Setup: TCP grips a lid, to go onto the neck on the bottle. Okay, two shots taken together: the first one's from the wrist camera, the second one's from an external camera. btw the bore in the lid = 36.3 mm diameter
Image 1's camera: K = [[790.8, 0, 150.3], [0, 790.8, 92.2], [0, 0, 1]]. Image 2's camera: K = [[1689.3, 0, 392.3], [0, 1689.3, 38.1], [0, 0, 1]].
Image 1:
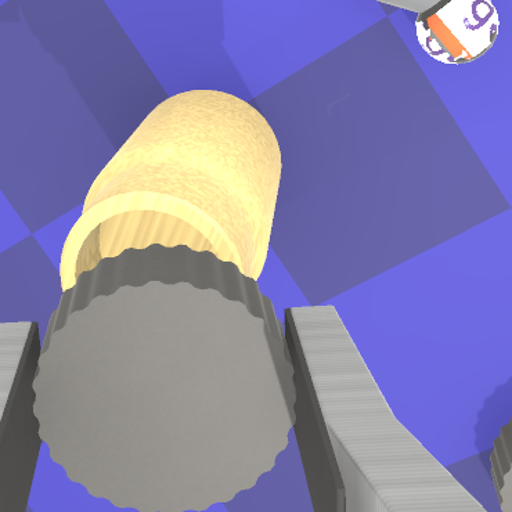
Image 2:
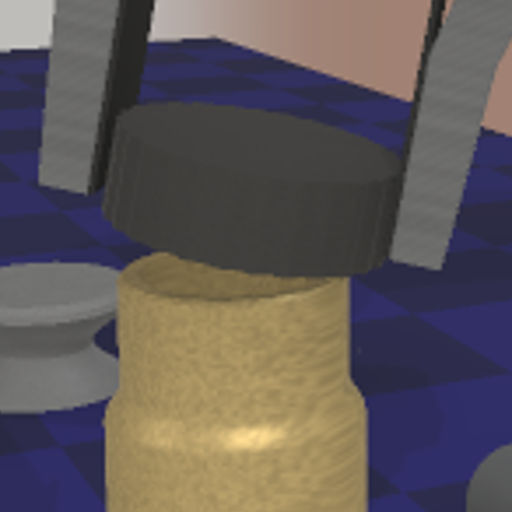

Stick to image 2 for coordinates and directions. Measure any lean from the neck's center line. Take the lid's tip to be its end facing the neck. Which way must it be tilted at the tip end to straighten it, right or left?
right

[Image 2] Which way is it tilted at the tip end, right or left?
left

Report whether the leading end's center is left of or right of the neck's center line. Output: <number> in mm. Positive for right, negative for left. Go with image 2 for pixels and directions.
2.0

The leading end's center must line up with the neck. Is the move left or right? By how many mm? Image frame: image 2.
2.0 mm left

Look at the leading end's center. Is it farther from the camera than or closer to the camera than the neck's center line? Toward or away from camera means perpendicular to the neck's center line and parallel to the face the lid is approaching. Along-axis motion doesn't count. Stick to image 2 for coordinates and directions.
closer

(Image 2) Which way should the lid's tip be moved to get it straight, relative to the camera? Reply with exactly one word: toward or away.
toward

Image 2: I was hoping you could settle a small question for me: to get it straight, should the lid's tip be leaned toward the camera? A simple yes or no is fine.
Yes
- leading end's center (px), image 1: (164, 355)
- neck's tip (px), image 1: (149, 282)
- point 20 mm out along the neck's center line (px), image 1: (122, 341)
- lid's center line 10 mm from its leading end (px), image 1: (164, 389)
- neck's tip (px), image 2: (233, 270)
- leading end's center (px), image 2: (246, 229)
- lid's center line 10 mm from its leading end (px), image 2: (258, 163)
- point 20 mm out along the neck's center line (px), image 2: (230, 139)
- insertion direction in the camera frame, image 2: [0.01, 0.99, 0.13]
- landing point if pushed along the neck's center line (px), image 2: (247, 287)
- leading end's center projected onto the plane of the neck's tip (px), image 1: (173, 329)
